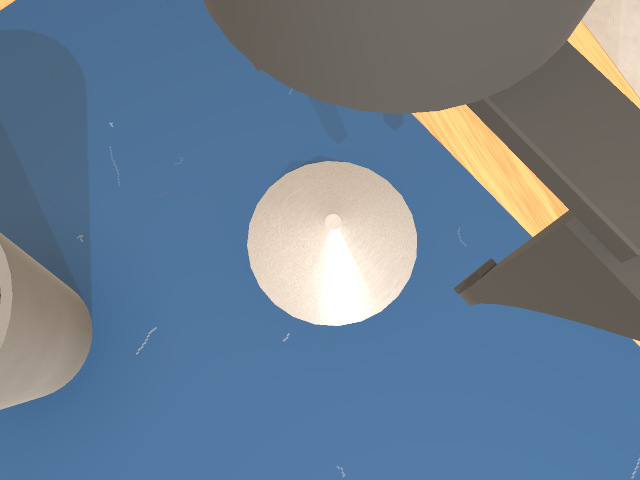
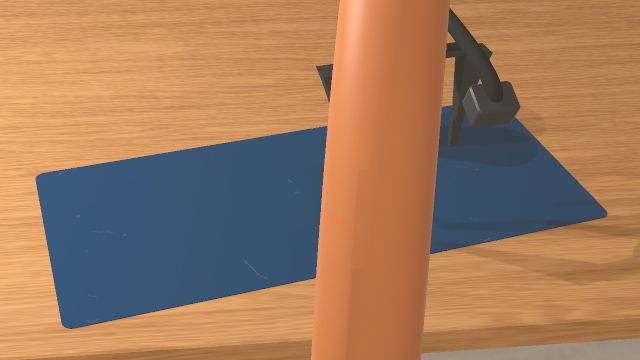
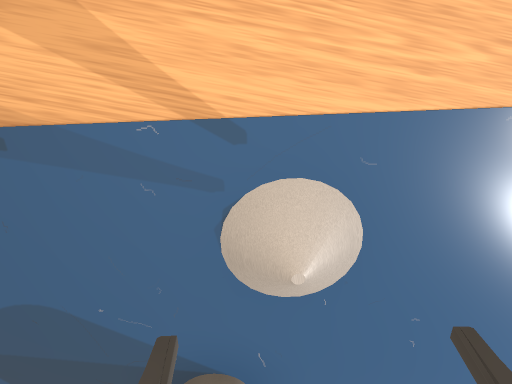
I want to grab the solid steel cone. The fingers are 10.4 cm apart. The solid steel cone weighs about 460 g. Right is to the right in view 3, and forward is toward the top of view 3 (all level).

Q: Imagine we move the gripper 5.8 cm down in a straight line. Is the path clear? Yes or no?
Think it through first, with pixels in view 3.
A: Path of the gripper's tip: [314, 335] to [297, 246]
Height above the table: 7.6 cm to 1.8 cm
Nothing is in the way.
Answer: Yes
